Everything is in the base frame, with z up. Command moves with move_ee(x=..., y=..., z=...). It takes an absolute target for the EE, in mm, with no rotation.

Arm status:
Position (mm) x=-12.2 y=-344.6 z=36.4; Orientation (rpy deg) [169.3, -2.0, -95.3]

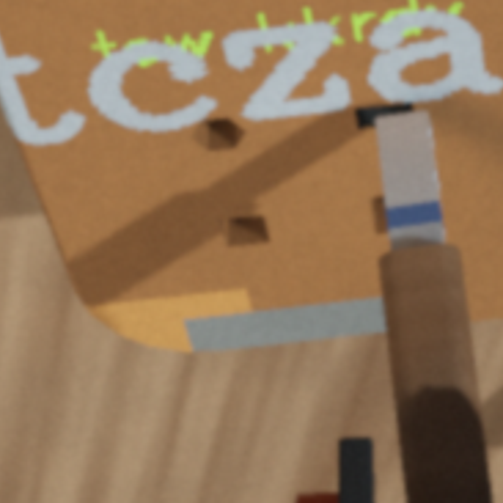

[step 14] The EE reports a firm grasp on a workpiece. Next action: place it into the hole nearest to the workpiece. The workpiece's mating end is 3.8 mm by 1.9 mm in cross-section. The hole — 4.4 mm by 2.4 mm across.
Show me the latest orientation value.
[169.3, -2.0, -95.3]
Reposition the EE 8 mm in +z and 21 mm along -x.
move_ee(x=-33.2, y=-344.6, z=44.4)
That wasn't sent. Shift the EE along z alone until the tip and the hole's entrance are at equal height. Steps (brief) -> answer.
Now at x=-12.2 y=-344.6 z=36.4
Move by x=0.0 y=0.0 z=-2.4
x: -12.2 + 0.0 = -12.2
y: -344.6 + 0.0 = -344.6
z: 36.4 - 2.4 = 34.0
Final answer: move_ee(x=-12.2, y=-344.6, z=34.0)
